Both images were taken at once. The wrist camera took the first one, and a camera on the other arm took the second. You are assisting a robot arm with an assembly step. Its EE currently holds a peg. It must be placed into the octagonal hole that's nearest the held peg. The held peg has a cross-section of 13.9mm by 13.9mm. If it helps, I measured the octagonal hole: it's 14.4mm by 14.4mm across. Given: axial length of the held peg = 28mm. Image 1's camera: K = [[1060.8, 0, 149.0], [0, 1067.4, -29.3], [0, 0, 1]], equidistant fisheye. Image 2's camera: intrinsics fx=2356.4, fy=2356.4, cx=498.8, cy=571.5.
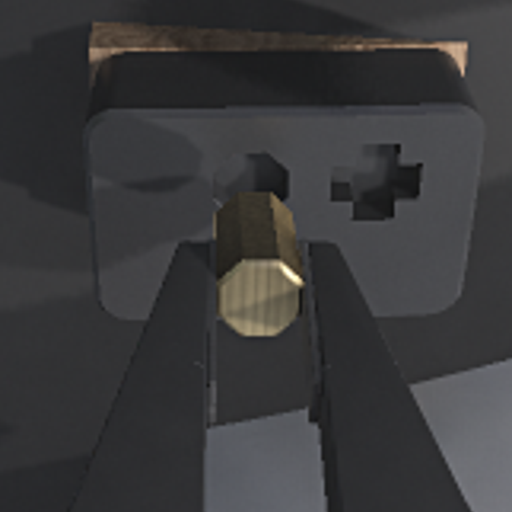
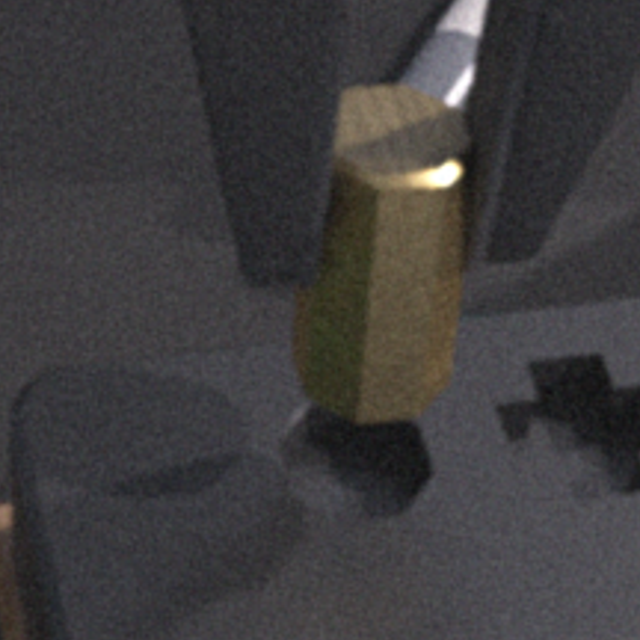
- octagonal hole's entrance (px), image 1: (250, 185)
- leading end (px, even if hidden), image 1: (252, 224)
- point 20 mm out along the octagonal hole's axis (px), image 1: (254, 247)
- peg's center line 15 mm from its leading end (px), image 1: (256, 262)
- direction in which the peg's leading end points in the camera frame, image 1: [0.05, -0.21, 0.98]
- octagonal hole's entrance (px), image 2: (355, 457)
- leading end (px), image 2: (370, 375)
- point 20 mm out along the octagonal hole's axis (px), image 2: (378, 330)
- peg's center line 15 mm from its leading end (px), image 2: (382, 250)
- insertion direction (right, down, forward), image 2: [-0.16, 0.55, 0.82]
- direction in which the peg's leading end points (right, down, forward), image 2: [-0.11, 0.69, 0.72]
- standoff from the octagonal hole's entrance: 1.3 cm
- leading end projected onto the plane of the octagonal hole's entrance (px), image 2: (354, 457)
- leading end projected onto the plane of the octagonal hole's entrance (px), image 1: (250, 185)
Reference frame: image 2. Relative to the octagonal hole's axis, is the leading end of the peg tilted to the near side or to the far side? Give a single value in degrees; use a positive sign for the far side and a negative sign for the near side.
-10
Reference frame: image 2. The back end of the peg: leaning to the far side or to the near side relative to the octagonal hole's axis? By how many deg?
10 degrees to the far side
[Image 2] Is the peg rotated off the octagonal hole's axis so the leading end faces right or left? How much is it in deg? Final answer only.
4 degrees right
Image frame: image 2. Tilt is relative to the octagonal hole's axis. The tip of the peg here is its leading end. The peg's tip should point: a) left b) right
a
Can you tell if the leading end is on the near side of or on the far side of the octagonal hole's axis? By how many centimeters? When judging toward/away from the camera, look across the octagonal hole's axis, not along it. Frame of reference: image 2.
0.0 cm
